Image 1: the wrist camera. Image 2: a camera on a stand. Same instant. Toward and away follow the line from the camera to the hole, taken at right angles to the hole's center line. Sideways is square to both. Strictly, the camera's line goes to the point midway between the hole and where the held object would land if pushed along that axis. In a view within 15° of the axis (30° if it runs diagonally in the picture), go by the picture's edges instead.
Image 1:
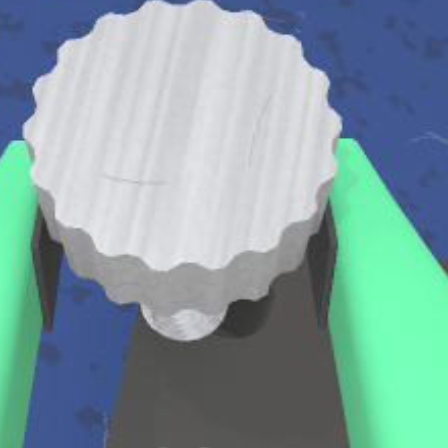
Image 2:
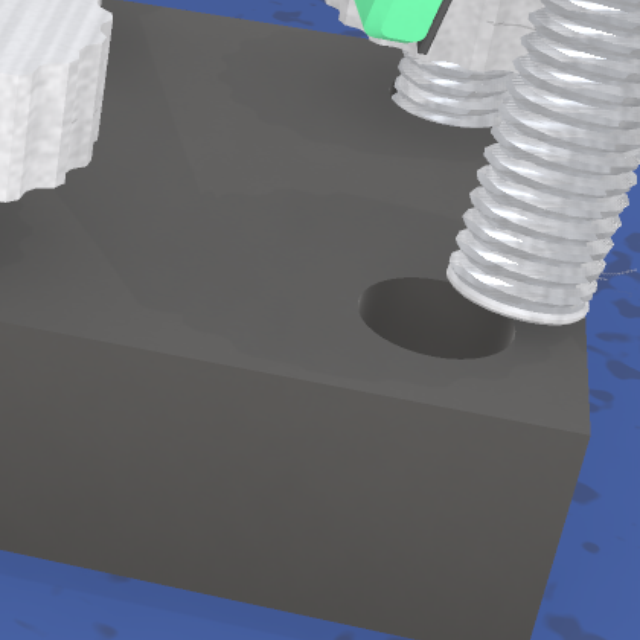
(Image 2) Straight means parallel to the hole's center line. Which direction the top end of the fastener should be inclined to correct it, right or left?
It should be inclined to the left.
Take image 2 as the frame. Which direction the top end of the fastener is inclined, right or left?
It is inclined to the right.
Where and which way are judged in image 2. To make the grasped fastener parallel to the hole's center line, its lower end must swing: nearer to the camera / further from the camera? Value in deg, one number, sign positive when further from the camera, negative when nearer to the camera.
+8
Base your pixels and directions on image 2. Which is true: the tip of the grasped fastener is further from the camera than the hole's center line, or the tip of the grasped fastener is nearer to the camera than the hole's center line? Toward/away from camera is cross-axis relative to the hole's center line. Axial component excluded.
Further
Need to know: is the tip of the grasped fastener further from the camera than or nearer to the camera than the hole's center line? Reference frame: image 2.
Further
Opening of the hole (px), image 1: (229, 297)
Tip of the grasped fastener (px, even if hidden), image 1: (185, 301)
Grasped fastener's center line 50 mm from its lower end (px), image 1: (183, 153)
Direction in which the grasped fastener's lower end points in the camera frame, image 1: [-0.02, 0.35, 0.94]
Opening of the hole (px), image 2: (436, 317)
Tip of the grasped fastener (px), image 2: (515, 294)
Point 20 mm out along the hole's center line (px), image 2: (474, 154)
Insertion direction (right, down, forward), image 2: [-0.05, 0.85, 0.53]
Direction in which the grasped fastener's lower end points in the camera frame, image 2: [-0.17, 0.88, 0.43]
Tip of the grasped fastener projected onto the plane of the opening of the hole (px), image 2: (510, 312)
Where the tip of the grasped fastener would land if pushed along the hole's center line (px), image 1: (183, 307)
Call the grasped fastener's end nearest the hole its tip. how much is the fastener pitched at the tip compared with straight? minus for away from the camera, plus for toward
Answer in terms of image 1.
-8°
